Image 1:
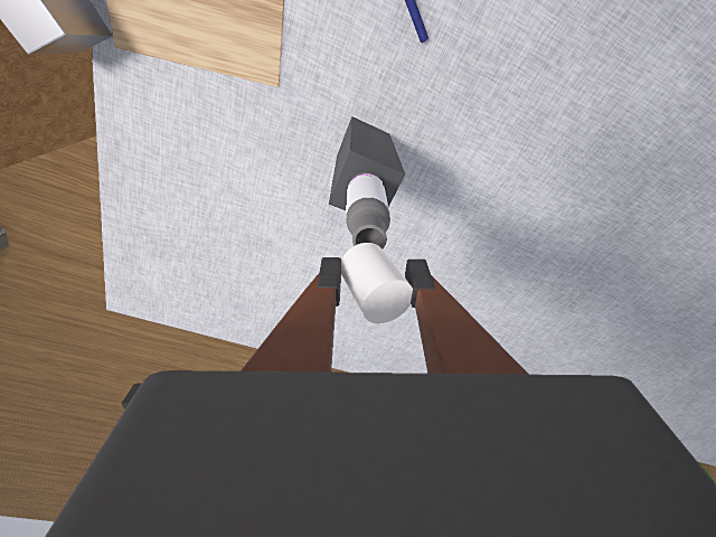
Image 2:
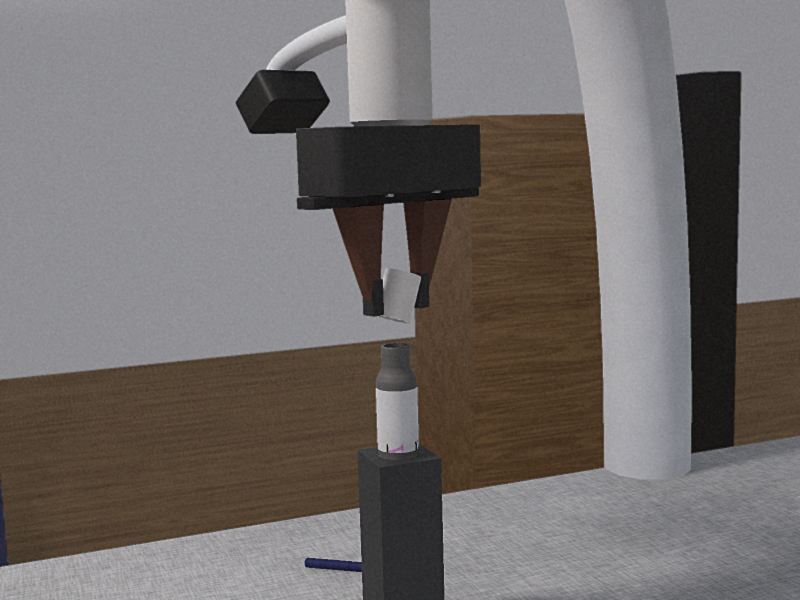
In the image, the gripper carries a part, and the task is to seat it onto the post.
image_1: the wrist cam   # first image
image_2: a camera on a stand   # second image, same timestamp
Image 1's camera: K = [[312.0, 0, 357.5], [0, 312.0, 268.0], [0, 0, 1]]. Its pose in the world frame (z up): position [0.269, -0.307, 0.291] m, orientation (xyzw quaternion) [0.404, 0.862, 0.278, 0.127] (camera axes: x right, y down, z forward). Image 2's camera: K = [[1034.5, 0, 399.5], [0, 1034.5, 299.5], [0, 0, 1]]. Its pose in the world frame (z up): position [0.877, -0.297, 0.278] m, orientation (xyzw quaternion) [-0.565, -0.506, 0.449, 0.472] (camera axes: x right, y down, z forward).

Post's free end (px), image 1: [369, 240]
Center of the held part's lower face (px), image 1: [362, 263]
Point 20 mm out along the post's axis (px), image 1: [371, 265]
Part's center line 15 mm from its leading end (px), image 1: [376, 284]
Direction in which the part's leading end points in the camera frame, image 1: [-0.35, -0.56, 0.75]
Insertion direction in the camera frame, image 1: [-0.01, -0.58, 0.81]
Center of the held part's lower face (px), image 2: [392, 319]
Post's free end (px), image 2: [395, 345]
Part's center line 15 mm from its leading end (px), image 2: [398, 292]
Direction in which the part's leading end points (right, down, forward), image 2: [-0.23, 0.97, -0.08]
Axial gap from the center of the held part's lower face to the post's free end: 15.2 mm
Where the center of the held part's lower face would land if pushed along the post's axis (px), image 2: [393, 346]
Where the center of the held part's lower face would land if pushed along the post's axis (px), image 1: [361, 244]
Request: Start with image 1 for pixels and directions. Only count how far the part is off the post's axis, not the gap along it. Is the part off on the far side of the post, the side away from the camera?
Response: Yes
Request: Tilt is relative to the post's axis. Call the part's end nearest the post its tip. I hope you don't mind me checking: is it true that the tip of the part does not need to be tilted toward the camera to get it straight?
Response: Yes
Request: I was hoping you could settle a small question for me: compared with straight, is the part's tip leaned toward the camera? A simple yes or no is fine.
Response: Yes
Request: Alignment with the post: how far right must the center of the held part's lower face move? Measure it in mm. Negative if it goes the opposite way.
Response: 3.7
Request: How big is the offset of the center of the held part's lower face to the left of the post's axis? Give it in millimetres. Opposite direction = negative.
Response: 3.7
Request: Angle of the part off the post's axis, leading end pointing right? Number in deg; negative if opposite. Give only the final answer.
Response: -20
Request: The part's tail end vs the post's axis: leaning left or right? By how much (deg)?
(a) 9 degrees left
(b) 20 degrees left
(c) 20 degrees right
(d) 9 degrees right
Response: c
